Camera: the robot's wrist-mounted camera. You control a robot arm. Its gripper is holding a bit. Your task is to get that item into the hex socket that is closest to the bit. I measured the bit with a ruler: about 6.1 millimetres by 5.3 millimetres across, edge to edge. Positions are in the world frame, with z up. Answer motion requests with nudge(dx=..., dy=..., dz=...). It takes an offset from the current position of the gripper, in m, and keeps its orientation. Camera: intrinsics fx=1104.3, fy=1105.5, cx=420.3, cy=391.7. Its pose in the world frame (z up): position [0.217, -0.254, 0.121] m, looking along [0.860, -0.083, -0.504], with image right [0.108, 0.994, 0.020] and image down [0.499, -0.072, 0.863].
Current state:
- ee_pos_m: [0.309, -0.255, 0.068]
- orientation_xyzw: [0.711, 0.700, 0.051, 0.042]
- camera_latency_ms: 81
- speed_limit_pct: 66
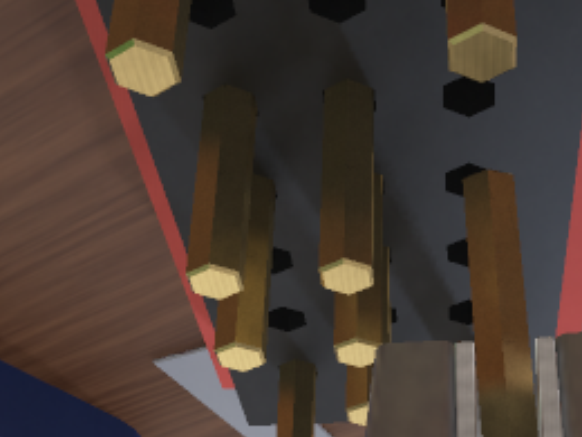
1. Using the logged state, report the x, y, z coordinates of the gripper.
[0.309, -0.255, 0.068]
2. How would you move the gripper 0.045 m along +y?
nudge(dx=0.000, dy=0.045, dz=0.000)
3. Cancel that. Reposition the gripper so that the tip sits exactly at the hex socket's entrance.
nudge(dx=0.000, dy=-0.001, dz=-0.013)
